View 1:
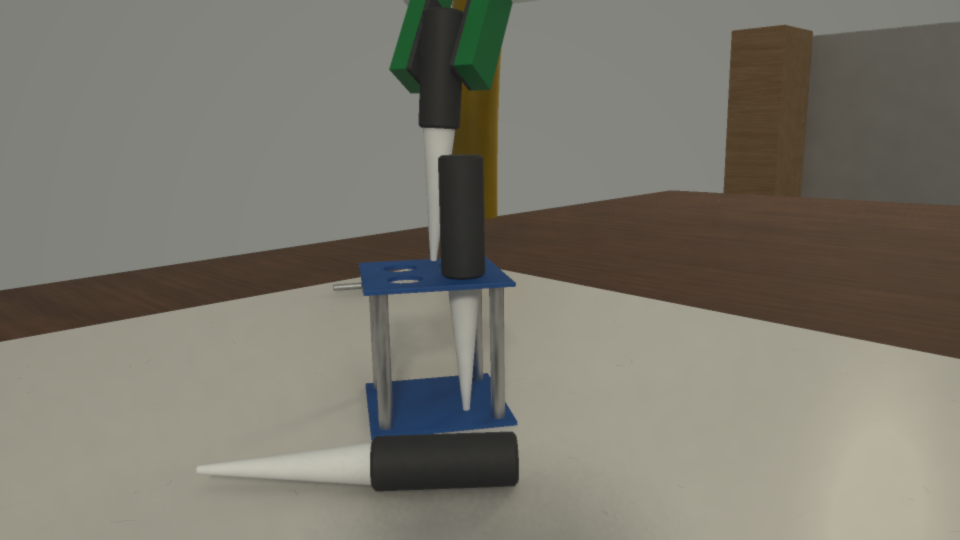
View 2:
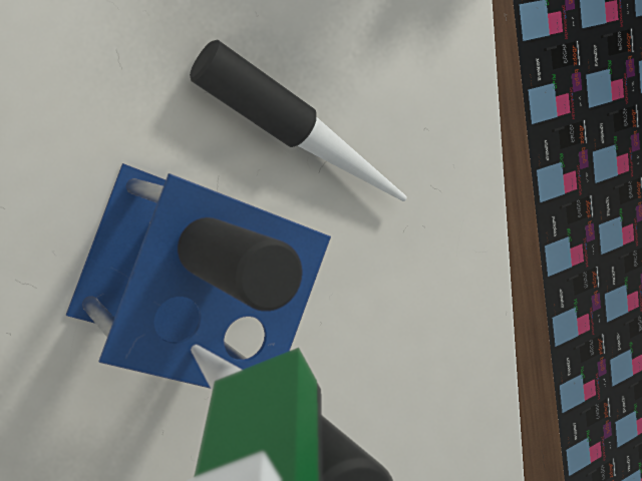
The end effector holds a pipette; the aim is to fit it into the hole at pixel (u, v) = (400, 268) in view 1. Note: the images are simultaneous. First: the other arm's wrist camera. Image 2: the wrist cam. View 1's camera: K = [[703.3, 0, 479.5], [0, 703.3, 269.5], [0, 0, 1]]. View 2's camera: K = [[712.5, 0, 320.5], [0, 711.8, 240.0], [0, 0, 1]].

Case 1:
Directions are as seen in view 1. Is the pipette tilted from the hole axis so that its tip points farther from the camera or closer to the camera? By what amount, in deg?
1 degree closer
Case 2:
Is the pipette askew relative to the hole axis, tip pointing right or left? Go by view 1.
left
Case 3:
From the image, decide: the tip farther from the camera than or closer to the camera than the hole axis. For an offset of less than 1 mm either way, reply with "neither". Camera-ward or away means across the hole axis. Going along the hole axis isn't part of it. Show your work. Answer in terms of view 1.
View 1: tip at (433, 260), hole at (400, 268)
View 2: tip at (195, 349), hole at (245, 339)
Let g be the gap along the axis, d the offset away from view 1's camera, and s the offset to the right in view 1
s ≈ 12.6 mm
In view 1 it looks 2.4 mm out along the axis: 0.98 g + 0.19 d = 2.4
In view 2 it looks 9.5 mm across the axis (down is positive): 0.98 d + 0.19 s = 9.5
Solving: g = 1.0 mm, d = 7.3 mm
Final answer: farther
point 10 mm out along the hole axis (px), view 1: (398, 241)
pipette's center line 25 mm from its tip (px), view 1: (436, 194)
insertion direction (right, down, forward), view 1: [0.02, 0.98, 0.20]
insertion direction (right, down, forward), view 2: [-0.48, -0.14, 0.87]
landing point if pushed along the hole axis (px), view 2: (194, 348)
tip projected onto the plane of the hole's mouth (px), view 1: (433, 263)
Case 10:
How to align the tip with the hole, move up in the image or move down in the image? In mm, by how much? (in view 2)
0.3 mm up
